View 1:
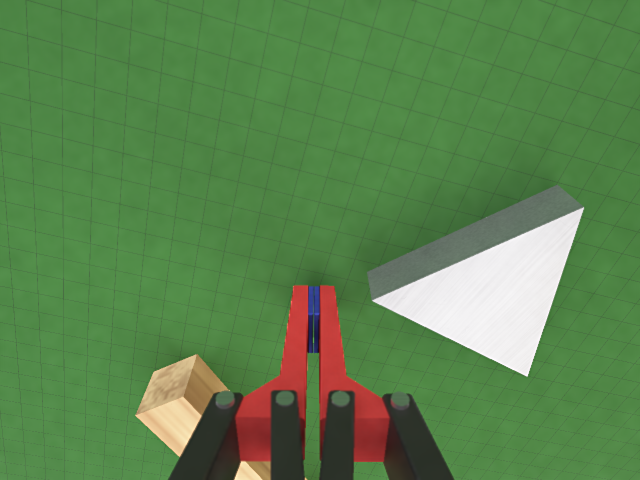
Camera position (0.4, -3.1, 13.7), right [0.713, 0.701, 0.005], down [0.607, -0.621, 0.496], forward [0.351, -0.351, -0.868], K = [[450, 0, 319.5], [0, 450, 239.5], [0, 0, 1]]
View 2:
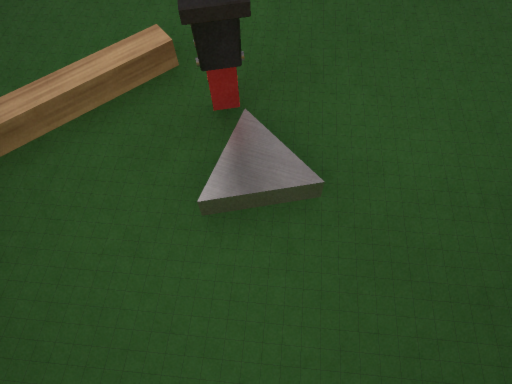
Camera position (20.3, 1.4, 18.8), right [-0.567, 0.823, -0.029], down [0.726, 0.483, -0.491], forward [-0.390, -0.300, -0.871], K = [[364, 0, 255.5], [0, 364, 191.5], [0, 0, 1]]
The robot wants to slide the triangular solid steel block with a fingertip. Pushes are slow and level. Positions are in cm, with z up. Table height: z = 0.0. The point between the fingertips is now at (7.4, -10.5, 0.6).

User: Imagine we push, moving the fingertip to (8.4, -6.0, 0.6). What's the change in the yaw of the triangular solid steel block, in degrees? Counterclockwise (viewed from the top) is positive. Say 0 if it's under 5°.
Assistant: -28
